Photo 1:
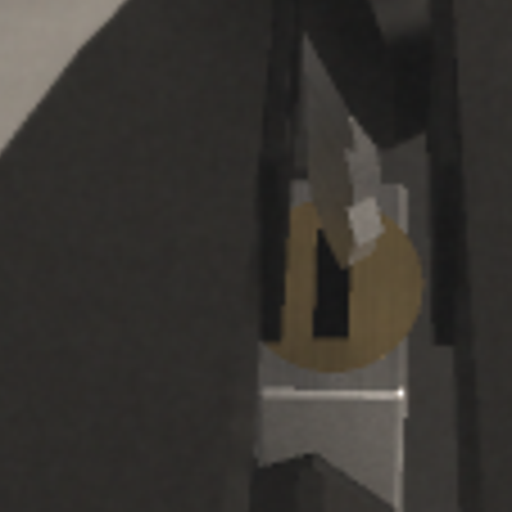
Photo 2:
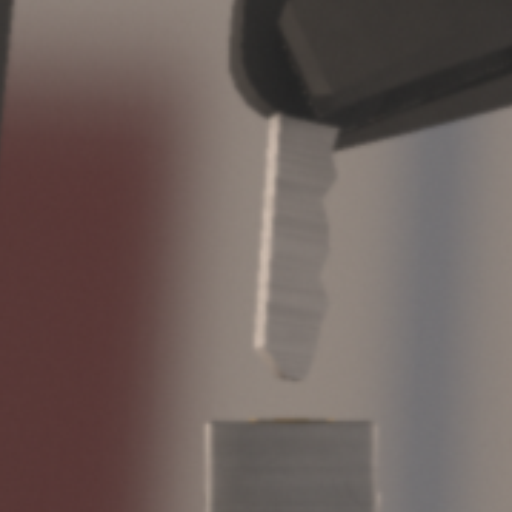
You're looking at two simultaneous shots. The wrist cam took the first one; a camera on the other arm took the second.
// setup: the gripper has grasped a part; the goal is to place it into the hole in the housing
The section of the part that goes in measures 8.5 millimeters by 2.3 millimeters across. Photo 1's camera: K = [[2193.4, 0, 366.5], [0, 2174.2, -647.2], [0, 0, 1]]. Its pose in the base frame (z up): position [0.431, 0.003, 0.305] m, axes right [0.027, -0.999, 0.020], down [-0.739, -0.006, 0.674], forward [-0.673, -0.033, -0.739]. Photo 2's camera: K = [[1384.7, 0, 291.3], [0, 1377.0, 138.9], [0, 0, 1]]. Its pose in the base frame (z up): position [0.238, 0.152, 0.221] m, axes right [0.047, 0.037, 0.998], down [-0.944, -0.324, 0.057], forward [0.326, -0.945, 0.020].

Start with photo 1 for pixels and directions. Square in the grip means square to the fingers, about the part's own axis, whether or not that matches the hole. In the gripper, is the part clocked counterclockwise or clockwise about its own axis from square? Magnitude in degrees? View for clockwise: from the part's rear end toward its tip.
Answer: Counterclockwise, 29 degrees
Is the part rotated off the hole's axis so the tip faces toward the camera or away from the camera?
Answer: Away
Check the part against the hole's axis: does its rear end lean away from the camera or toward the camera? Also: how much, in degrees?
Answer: Toward, 3 degrees
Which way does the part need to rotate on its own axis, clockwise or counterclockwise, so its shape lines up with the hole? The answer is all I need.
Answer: Clockwise
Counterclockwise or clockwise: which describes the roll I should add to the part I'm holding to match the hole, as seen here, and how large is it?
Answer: Clockwise, 29°.
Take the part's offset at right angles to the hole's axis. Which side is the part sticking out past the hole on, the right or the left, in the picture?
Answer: right
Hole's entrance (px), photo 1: (332, 283)
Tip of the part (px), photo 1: (347, 248)
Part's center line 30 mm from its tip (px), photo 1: (344, 54)
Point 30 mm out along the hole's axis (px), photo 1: (331, 75)
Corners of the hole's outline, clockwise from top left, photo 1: (316, 229), (351, 230), (348, 339), (312, 338)
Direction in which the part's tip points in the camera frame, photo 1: [0.00, 0.73, 0.68]
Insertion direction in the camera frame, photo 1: [-0.01, 0.77, 0.64]
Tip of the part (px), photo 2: (290, 378)
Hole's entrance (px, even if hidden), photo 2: (291, 426)
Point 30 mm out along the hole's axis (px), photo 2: (291, 164)
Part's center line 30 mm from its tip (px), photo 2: (306, 123)
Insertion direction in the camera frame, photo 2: [0.00, 0.95, -0.31]
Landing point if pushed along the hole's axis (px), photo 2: (290, 427)
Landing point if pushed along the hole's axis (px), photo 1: (347, 282)
